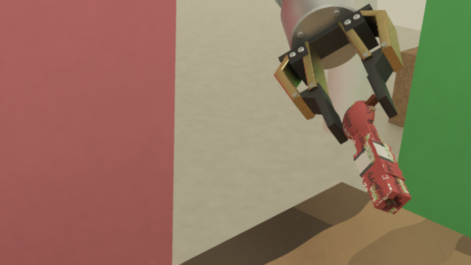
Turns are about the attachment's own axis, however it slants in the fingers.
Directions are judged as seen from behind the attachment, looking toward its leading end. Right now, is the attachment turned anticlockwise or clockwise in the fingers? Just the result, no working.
Clockwise
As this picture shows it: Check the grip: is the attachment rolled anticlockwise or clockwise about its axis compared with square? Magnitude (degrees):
Anticlockwise, 26.4 degrees
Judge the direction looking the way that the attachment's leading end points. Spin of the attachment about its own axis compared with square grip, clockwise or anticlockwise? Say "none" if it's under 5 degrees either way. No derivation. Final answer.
Clockwise
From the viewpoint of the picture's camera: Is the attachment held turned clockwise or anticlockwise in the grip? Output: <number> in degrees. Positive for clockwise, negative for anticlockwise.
-26.4
